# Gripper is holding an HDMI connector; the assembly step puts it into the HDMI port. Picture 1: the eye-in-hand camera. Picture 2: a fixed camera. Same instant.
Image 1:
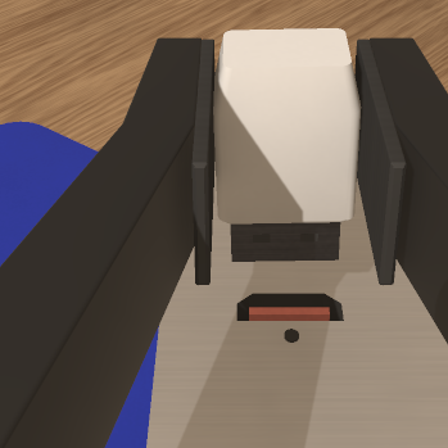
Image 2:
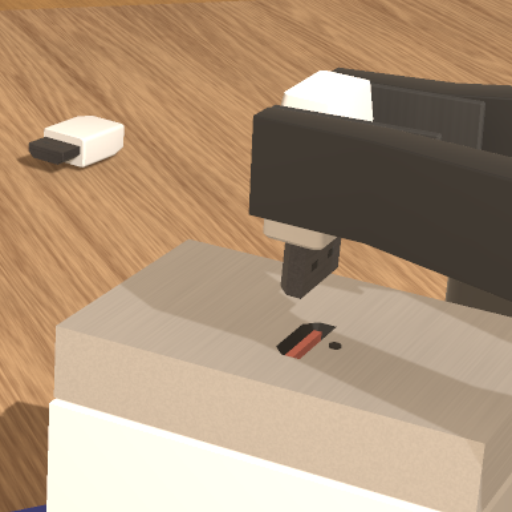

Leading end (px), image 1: [284, 250]
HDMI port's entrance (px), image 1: [289, 306]
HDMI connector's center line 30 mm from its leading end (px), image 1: [285, 58]
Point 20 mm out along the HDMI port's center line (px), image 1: [293, 192]
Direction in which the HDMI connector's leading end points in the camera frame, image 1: [0.02, 0.87, 0.50]
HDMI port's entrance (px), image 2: [303, 338]
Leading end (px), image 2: [306, 280]
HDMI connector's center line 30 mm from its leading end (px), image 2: [326, 97]
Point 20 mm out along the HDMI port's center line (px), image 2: [313, 220]
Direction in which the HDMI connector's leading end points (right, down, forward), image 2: [-0.07, 0.91, 0.40]
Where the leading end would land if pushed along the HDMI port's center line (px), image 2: [301, 341]
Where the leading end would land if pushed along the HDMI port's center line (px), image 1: [282, 306]

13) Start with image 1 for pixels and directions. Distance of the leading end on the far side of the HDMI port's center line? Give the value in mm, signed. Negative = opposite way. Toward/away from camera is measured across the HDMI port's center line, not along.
-0.1

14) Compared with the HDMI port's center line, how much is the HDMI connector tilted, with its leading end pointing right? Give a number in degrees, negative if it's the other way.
+1

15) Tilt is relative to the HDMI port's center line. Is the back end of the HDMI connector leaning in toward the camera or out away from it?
toward

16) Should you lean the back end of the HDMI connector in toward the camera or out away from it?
away
